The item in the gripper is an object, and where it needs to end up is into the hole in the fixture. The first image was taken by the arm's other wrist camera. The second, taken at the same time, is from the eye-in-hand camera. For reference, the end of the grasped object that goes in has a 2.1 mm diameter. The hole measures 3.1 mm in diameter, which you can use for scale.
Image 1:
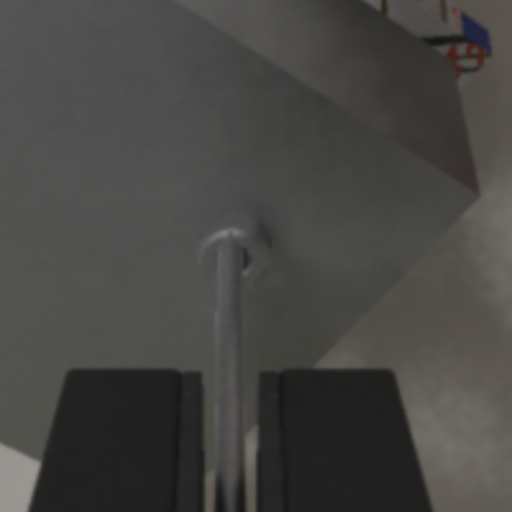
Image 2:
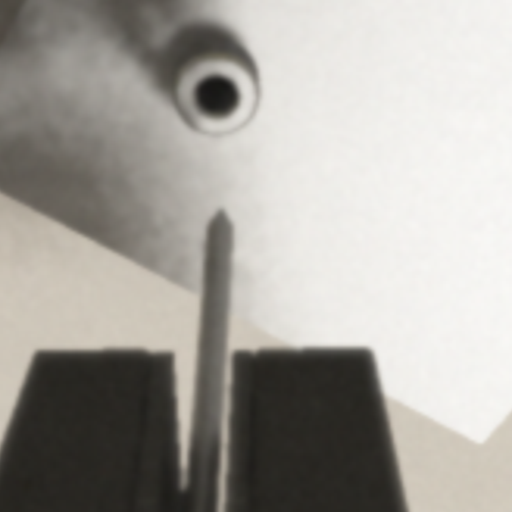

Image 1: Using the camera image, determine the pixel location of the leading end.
(230, 232)

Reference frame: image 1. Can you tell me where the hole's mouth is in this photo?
(233, 261)

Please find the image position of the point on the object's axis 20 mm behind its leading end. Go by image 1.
(230, 392)

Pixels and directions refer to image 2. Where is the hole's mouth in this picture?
(216, 97)

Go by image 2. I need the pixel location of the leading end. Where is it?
(221, 208)

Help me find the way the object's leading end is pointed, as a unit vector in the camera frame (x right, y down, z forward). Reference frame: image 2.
[0.01, -0.65, 0.76]

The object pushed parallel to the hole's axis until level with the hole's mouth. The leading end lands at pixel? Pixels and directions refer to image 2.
(220, 177)

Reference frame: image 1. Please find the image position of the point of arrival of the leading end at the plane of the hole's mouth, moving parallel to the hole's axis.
(233, 200)

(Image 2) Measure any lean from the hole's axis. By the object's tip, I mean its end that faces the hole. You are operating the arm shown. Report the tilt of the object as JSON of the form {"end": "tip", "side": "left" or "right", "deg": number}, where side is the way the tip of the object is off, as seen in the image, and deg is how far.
{"end": "tip", "side": "right", "deg": 3}

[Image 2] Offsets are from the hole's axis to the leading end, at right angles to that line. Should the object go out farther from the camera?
No

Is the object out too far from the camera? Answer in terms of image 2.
Yes

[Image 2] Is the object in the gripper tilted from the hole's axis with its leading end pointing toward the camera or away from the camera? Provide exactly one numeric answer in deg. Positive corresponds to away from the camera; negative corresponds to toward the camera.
0

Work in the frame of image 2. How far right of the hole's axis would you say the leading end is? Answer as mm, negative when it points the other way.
0
